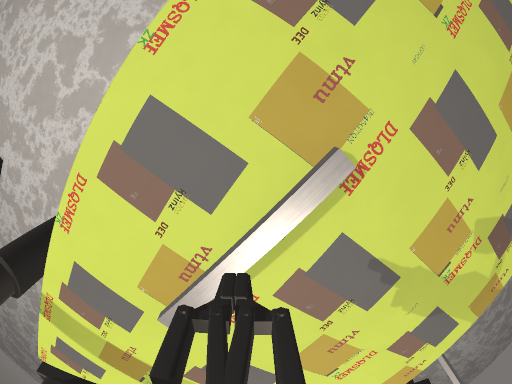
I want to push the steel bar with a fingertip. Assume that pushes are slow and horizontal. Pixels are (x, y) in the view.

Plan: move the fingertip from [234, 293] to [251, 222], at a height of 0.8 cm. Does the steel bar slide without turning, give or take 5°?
Yes
